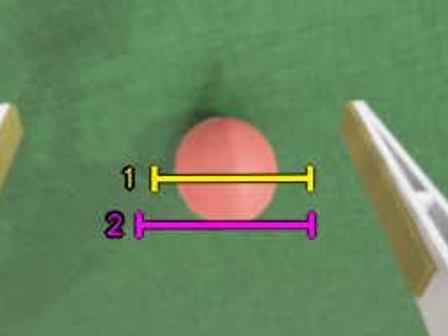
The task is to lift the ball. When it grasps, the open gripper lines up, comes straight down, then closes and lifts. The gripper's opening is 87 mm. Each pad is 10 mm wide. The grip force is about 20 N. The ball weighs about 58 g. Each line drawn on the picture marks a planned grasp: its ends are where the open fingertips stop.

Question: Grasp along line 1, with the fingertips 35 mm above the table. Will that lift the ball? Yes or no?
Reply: Yes
